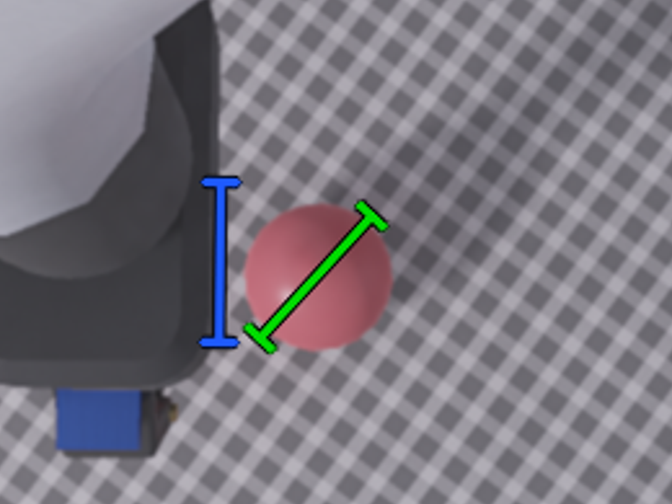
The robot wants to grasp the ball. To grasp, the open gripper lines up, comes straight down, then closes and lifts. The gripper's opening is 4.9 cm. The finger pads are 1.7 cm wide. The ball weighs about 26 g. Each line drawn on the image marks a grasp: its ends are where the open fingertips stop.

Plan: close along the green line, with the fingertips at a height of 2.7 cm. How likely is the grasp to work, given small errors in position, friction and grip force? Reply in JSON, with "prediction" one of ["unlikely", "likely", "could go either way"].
{"prediction": "likely"}
